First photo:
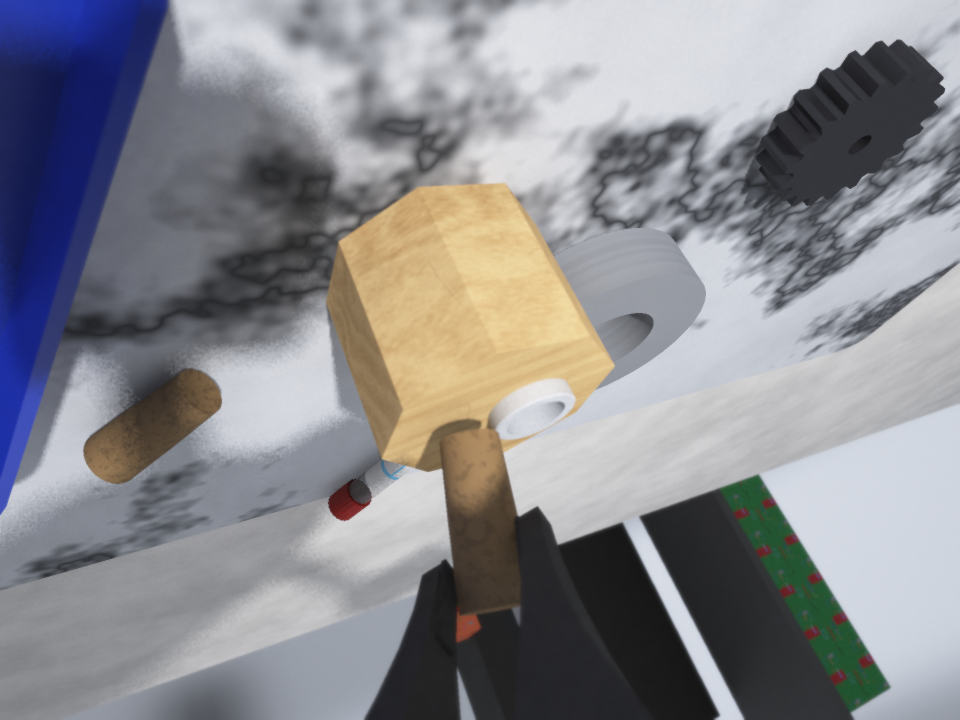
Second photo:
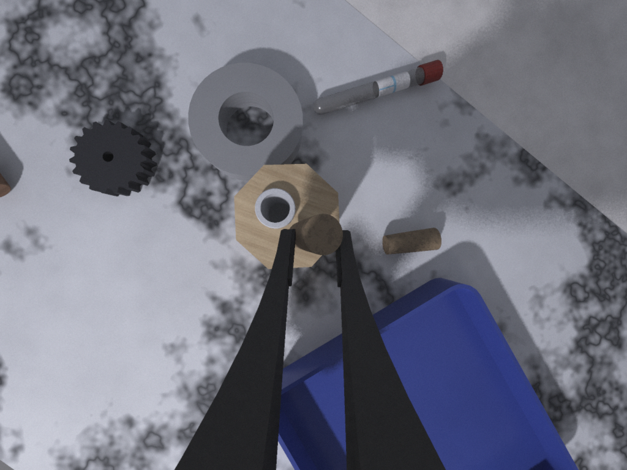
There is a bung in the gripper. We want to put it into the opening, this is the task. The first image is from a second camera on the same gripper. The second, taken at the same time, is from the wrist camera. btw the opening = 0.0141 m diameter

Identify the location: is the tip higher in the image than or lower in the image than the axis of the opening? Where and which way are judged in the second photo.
lower
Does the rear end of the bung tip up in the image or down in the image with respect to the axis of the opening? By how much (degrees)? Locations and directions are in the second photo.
0 degrees
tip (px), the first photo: (469, 439)
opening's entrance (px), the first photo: (536, 418)
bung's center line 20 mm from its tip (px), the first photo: (485, 536)
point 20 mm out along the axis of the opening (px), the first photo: (575, 500)
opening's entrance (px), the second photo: (275, 208)
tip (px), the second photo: (300, 235)
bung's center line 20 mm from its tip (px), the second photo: (312, 234)
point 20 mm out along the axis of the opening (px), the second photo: (270, 202)
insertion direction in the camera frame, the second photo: [-0.06, 0.01, 1.00]
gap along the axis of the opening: 2 mm
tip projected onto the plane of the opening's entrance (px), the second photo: (300, 235)
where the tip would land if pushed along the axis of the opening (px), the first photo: (466, 432)
